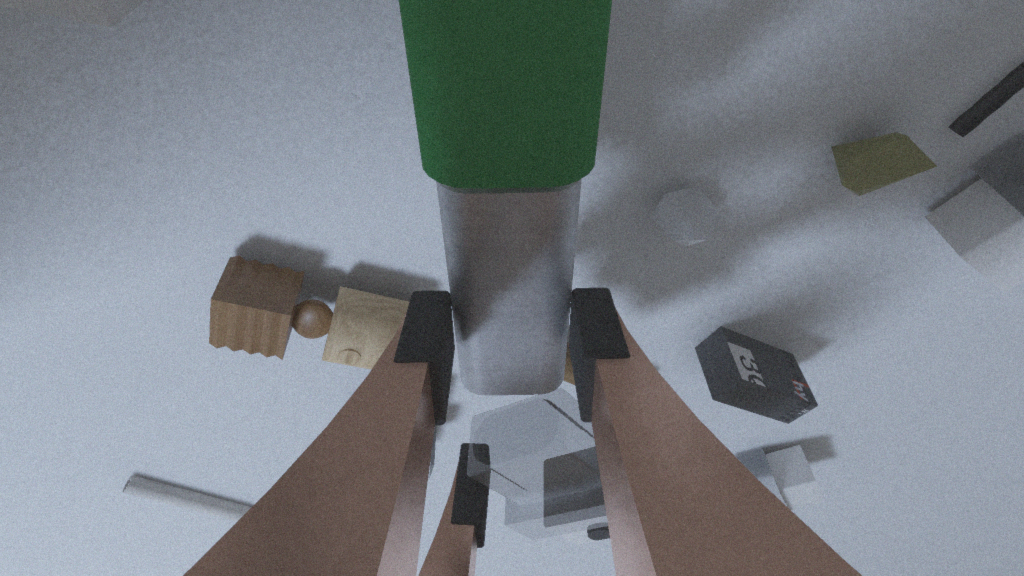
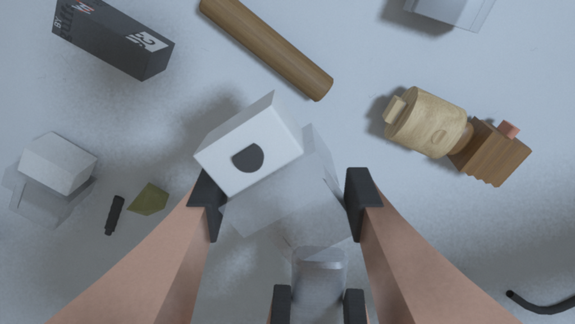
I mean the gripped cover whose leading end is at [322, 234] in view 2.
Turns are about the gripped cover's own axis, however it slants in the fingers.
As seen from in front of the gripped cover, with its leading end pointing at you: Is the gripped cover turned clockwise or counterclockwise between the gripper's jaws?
Counterclockwise
